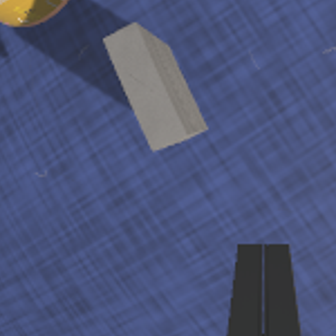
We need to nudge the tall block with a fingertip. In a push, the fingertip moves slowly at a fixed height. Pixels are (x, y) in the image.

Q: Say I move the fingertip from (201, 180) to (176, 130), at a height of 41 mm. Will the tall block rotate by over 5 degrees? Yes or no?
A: No
